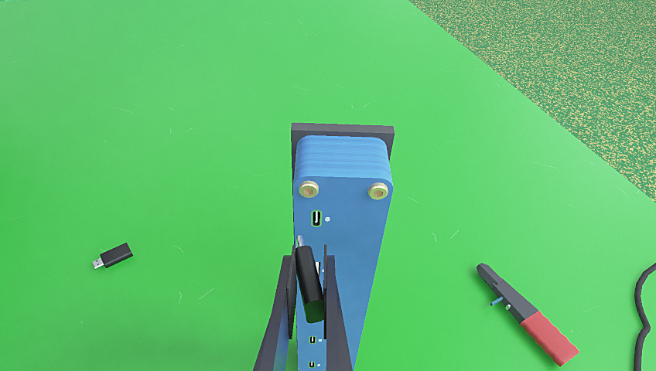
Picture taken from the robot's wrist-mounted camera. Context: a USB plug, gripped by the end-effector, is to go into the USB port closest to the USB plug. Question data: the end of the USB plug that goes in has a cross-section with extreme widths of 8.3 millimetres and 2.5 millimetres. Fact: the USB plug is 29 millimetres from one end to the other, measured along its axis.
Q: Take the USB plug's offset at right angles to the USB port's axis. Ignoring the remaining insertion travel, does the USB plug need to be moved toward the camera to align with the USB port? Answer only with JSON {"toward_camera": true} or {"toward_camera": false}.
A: {"toward_camera": true}
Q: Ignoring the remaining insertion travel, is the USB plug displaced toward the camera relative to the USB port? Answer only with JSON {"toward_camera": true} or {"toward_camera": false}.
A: {"toward_camera": false}
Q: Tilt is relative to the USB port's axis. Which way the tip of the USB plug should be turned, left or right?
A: It should be turned to the right.
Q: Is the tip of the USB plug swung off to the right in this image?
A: No.
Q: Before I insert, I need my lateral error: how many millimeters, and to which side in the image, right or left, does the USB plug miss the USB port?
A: 5.9 mm, left
